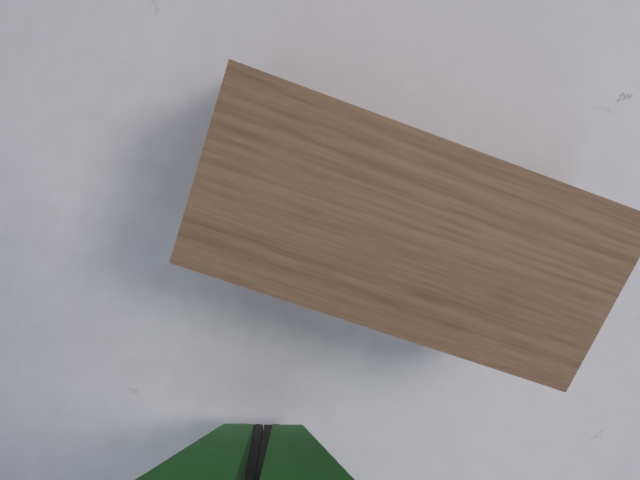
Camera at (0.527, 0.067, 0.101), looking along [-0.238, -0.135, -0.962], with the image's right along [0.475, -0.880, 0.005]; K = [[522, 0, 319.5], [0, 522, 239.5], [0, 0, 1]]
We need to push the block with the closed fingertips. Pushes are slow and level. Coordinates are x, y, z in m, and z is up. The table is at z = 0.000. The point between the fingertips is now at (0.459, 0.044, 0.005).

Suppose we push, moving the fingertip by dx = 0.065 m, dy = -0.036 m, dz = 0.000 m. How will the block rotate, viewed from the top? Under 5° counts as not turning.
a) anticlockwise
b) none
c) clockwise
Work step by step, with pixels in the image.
The push goes from (263, 434) to (583, 254).
In the image, it goes mostly right.
The center of mass is at (398, 218). Projected to the push's height, it's at (392, 208).
The push's line passes below the center of mass.
Pushing right, below the center of mass, turns it counterclockwise.
Answer: a
